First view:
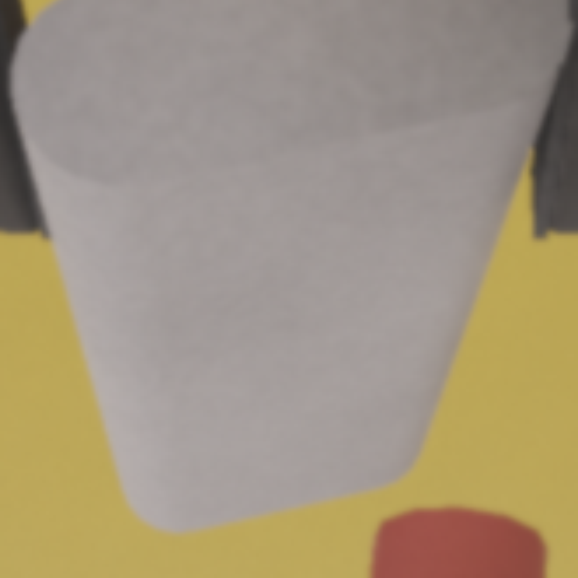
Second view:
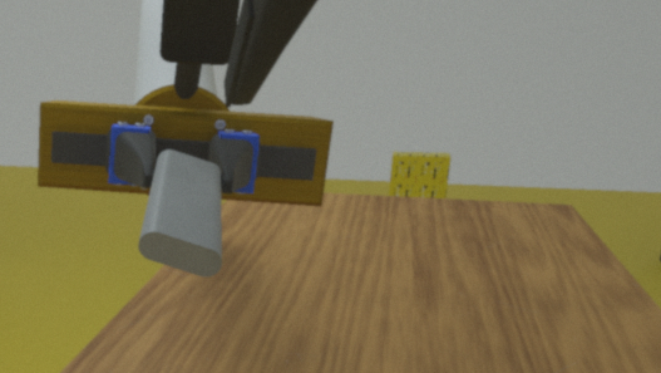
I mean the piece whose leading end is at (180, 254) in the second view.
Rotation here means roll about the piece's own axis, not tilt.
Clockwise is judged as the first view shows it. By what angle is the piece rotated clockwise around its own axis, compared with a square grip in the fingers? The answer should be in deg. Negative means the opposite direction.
-14
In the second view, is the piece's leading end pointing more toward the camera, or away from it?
Toward
